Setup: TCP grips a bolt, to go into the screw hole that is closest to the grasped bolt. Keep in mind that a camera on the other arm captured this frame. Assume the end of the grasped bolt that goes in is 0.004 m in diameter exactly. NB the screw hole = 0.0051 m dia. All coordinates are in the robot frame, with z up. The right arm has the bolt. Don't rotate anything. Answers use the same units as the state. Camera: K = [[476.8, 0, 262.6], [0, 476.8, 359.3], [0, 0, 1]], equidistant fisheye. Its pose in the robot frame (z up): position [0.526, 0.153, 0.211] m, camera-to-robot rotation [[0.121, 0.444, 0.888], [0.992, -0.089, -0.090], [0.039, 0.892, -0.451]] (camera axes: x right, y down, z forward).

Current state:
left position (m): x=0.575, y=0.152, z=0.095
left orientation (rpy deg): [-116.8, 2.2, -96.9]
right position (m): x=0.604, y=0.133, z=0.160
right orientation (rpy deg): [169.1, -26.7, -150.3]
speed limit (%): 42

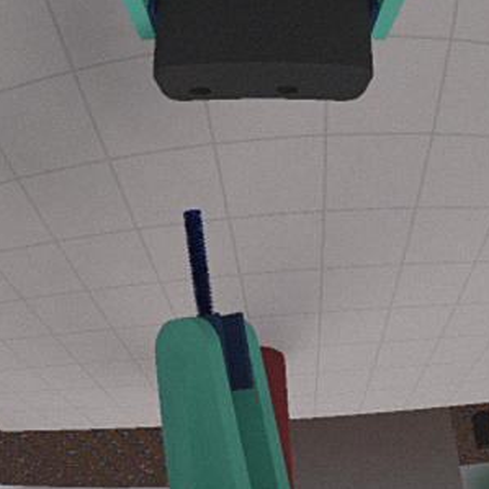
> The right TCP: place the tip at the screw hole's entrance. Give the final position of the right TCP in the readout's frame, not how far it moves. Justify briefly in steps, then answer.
Now at x=0.604, y=0.133, z=0.160
Move by x=-0.012, y=0.003, z=-0.027
x: 0.604 - 0.012 = 0.592
y: 0.133 + 0.003 = 0.136
z: 0.160 - 0.027 = 0.133
Final answer: x=0.592, y=0.136, z=0.133
